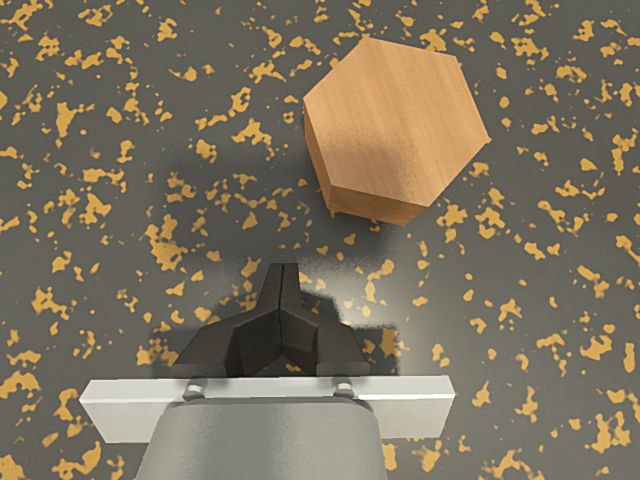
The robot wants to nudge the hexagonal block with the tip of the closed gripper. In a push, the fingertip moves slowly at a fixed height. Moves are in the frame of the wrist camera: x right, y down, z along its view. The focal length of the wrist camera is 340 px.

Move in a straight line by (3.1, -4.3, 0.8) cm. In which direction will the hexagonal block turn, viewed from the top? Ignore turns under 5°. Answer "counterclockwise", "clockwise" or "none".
none

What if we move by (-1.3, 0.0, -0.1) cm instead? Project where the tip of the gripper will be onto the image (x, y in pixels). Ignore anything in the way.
(249, 287)
